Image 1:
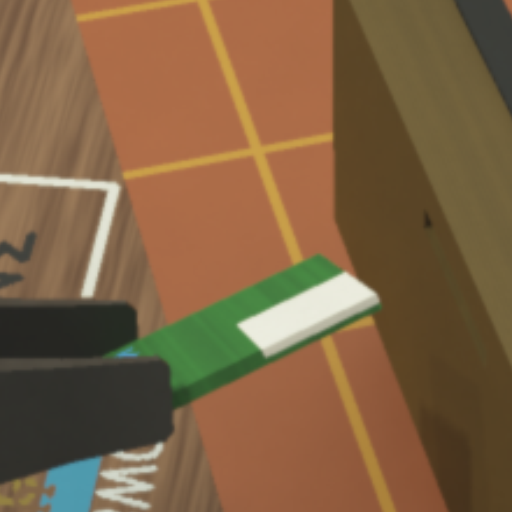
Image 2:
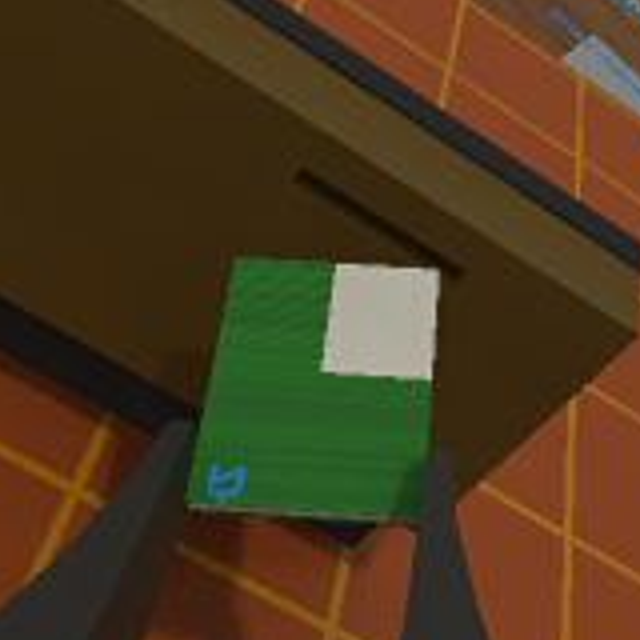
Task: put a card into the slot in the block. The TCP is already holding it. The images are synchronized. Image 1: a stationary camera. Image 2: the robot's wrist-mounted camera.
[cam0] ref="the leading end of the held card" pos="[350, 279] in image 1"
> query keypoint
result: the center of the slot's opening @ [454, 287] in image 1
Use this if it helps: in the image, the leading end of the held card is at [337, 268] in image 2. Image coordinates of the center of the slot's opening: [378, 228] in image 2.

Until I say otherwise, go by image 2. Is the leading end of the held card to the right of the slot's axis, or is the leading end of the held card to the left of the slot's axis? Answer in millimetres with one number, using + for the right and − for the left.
-4

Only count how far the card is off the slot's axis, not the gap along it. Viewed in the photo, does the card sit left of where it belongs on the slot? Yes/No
Yes

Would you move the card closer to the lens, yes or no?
No

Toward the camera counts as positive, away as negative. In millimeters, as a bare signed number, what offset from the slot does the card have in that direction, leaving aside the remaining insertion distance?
2

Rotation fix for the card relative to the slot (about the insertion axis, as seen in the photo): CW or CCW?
CW

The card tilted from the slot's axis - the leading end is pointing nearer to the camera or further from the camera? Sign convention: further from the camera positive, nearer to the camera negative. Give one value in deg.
-13

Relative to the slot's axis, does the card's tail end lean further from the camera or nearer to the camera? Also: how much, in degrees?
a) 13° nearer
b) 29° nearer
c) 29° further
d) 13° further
d

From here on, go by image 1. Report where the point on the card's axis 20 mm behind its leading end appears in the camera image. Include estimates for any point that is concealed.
[207, 348]

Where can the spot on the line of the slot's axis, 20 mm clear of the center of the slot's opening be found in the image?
[300, 318]

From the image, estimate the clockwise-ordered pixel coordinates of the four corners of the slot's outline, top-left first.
[424, 208], [486, 351], [485, 370], [424, 227]

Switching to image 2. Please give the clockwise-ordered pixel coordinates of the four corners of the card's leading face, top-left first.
[236, 255], [438, 269], [438, 280], [237, 266]

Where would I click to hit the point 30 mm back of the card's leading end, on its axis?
[306, 497]

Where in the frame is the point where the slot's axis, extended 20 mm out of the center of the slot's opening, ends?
[353, 330]

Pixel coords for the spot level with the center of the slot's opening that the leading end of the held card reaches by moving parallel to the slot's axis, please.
[354, 208]

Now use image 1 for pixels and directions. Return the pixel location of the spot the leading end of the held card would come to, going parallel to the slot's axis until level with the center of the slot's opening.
[444, 260]

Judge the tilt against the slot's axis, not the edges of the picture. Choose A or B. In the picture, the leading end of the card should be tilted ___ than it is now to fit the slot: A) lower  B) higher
A

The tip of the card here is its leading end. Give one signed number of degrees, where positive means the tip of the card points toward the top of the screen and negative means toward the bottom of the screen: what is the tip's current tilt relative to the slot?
14
